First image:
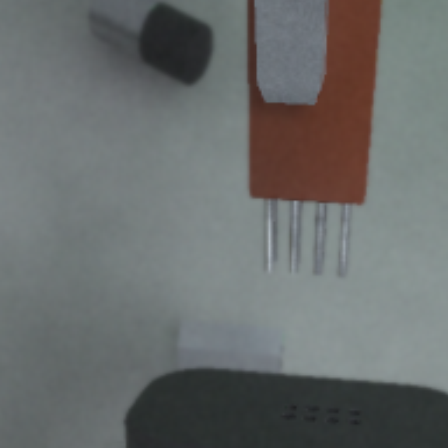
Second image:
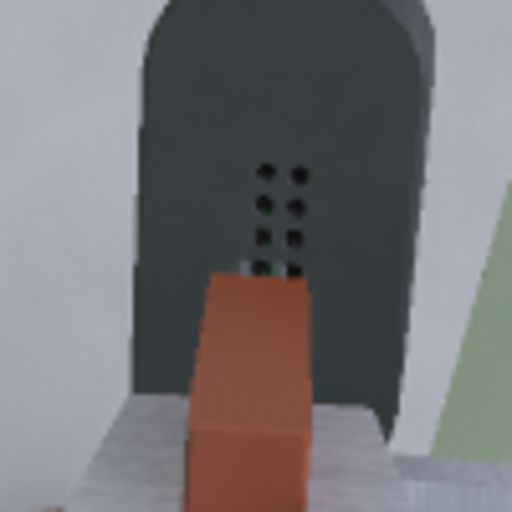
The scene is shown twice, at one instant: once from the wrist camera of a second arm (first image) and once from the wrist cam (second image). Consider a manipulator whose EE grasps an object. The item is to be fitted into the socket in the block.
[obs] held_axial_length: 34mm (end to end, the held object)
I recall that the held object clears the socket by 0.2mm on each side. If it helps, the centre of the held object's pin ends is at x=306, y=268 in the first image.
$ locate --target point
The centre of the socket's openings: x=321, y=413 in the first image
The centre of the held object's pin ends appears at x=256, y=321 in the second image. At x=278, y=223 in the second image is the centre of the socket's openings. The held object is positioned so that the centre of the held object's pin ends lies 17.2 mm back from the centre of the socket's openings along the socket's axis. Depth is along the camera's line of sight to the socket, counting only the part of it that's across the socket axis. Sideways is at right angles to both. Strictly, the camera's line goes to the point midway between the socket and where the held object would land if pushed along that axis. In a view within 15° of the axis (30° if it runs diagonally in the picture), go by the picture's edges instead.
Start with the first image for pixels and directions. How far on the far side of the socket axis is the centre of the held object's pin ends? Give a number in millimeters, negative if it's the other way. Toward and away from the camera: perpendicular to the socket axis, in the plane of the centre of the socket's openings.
-0.4
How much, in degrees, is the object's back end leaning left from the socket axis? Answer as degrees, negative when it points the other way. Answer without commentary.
1
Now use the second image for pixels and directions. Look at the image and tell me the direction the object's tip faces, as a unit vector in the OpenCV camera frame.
[0.03, -0.38, 0.92]
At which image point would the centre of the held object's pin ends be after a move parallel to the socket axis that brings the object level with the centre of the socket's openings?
x=284, y=256
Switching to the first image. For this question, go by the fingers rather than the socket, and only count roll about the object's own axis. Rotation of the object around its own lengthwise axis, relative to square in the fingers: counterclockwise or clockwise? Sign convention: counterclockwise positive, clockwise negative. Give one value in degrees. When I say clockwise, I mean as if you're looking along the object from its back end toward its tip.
0
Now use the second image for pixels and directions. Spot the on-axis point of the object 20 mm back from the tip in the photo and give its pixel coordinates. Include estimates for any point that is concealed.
x=249, y=429
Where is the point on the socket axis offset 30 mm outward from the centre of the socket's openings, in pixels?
x=223, y=342
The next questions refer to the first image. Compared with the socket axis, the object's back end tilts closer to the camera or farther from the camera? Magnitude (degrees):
6 deg closer
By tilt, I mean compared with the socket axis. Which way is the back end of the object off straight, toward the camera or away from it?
Toward the camera, by 6°.
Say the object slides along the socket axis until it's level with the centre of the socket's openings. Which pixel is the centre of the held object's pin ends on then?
x=299, y=414
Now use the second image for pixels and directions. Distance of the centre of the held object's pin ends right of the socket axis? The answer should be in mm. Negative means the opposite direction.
1.4
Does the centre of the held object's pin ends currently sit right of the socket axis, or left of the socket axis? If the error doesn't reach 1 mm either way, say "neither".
right
